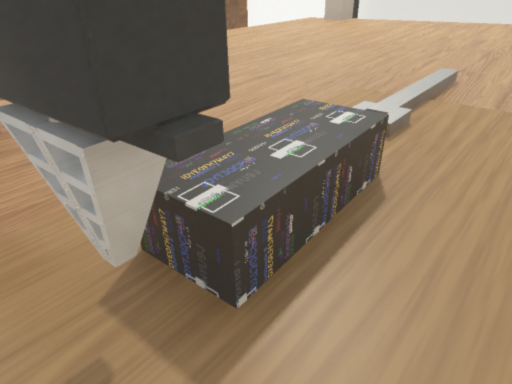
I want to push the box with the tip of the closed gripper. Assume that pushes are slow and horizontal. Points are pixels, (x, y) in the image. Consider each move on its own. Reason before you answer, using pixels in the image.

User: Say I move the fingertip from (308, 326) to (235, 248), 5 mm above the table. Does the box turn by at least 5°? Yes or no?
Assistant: Center of mass: (279, 174)
Looking along the push, its line passes 46 mm left of the center of mass.
Pushing on the left turns it clockwise.
Answer: Yes

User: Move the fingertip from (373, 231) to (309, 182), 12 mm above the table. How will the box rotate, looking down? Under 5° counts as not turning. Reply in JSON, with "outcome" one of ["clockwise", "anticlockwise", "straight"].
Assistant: Center of mass: (279, 174)
Looking along the push, its line passes 22 mm right of the center of mass.
Pushing on the right turns it counterclockwise.
Answer: {"outcome": "anticlockwise"}

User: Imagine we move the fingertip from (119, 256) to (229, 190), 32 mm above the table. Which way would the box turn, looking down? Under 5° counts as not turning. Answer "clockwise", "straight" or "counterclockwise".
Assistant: Center of mass: (279, 174)
The line of the push goes through the center of mass.
That leaves almost no lever to turn it.
Answer: straight

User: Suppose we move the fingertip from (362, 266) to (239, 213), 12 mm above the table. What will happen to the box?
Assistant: Center of mass: (279, 174)
Looking along the push, its line passes 34 mm left of the center of mass.
Pushing on the left turns it clockwise.
Answer: It slides, and turns clockwise by about 30° (seen from above).

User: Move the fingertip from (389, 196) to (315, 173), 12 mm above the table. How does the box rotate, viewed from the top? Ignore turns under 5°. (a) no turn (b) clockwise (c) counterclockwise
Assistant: Center of mass: (279, 174)
Looking along the push, its line passes 32 mm right of the center of mass.
Pushing on the right turns it counterclockwise.
Answer: c
